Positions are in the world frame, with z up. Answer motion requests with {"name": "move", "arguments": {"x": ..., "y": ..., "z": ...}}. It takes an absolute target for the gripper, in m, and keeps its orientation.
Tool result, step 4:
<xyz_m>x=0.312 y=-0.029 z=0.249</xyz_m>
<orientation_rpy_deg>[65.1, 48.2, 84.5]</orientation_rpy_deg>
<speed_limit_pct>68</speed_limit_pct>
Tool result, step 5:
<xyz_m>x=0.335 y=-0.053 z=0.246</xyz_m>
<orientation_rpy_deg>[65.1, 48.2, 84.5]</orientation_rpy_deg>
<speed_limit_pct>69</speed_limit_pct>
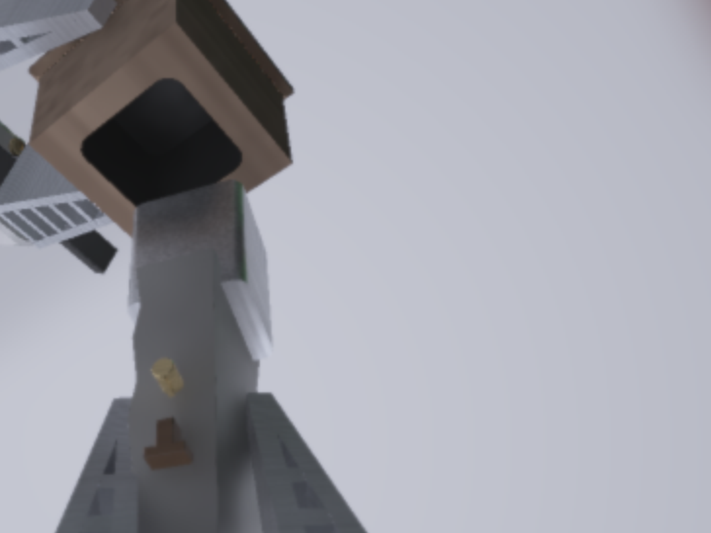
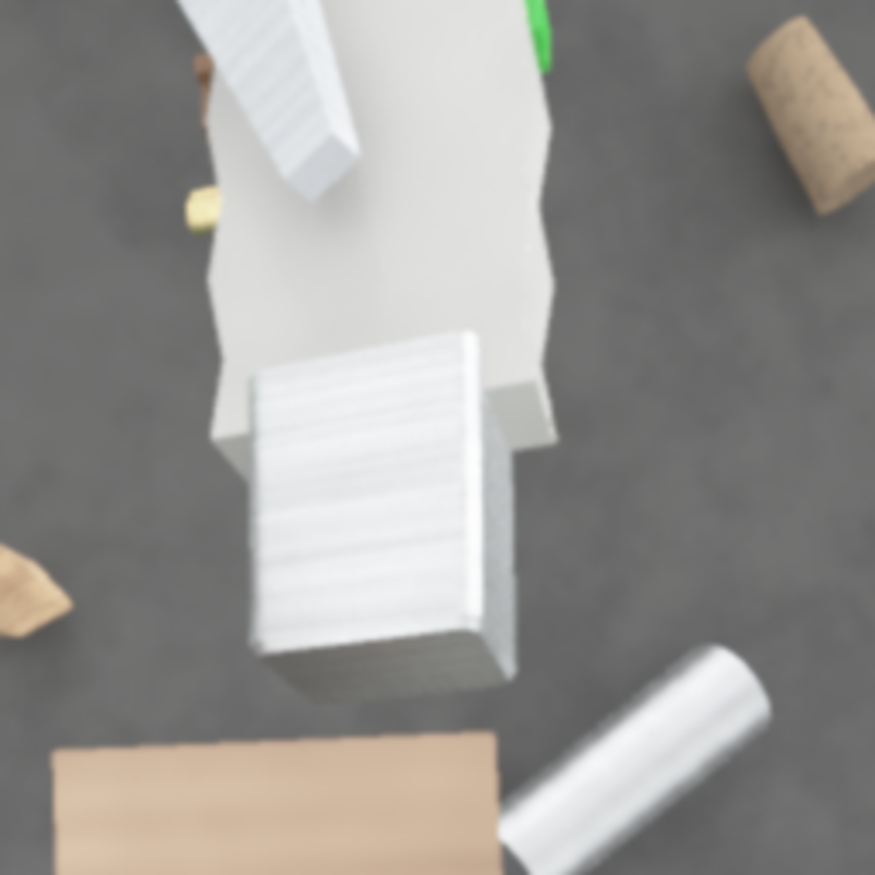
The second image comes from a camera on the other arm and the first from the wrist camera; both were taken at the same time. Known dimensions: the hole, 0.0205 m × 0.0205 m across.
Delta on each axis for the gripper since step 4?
x=0.023 y=-0.024 z=-0.003
